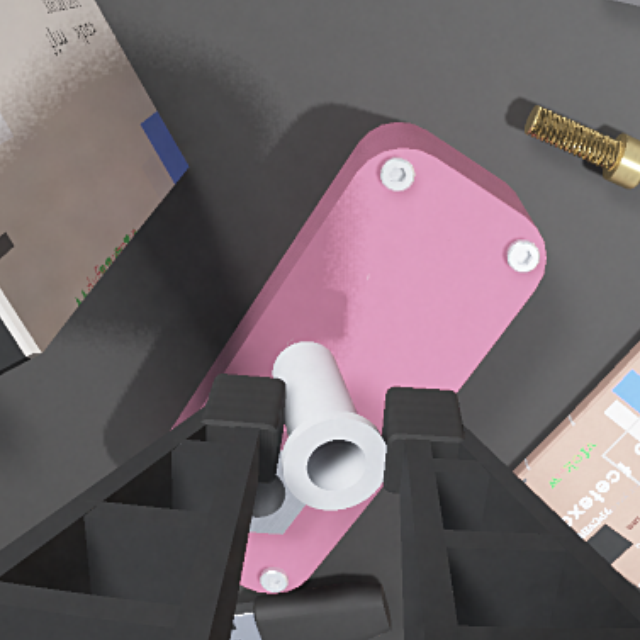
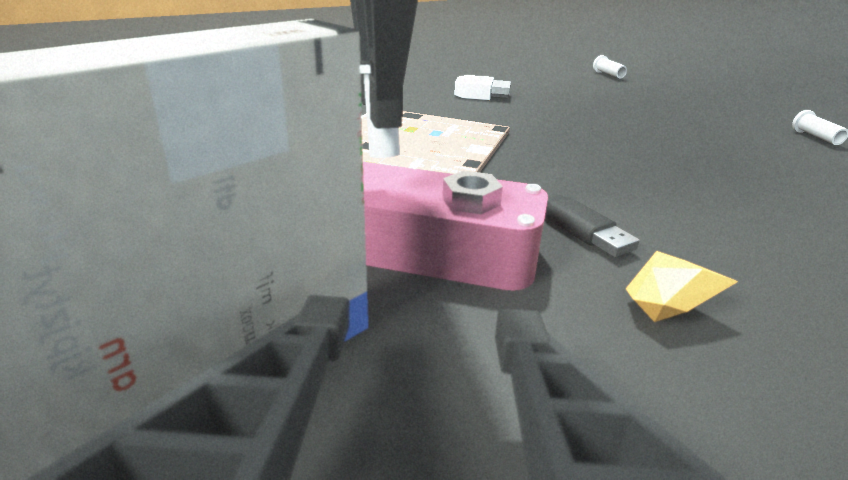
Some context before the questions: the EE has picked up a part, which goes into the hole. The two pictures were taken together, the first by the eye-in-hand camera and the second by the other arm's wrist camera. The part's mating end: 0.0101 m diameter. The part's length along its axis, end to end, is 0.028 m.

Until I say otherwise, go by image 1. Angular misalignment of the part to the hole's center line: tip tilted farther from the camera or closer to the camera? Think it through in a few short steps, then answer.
Tip at [305, 371]
20 mm back along its center line: [326, 434]
If it were straight, that would be at [295, 435]
The difference has a component of 5.1 px closer to the camera
At about 6.43 px/mm, that's 5.1 / 6.43 = 0.8 mm
Its back end leans asin(0.8 / 20) = 2° that way, so its tip points farther from the camera
Final answer: farther
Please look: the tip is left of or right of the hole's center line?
right
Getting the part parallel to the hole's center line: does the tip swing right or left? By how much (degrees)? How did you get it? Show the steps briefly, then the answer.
Tip at [305, 371]
20 mm back along its center line: [326, 434]
If it were straight, that would be at [295, 435]
The difference has a component of 29.4 px right
At about 7.43 px/mm, that's 29.4 / 7.43 = 4.0 mm
Its back end leans asin(4.0 / 20) = 12° that way, so its tip points left
Final answer: right, 12°
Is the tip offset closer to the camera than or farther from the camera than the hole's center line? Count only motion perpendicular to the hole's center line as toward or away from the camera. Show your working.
Image 1: tip at [305, 371], hole at [254, 492]
Image 2: tip at [385, 154], hole at [472, 182]
Let g be the gap along the axis, d the offset away from image 1's camera, and s the offset to the right in image 1
s ≈ 4.7 mm
In image 1 it looks -19.7 mm out along the axis: 0.56 g + 0.83 d - 0.02 s = -19.7
In image 2 it looks 6.9 mm out along the axis: 0.91 g + 0.1 d + 0.4 s = 6.9
Solving: g = 8.8 mm, d = -29.5 mm
Final answer: closer
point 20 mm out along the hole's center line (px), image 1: [241, 560]
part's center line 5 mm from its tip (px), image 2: [384, 139]
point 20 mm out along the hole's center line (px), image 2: [477, 125]
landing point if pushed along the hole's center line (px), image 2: [385, 178]
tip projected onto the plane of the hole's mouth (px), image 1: [308, 348]
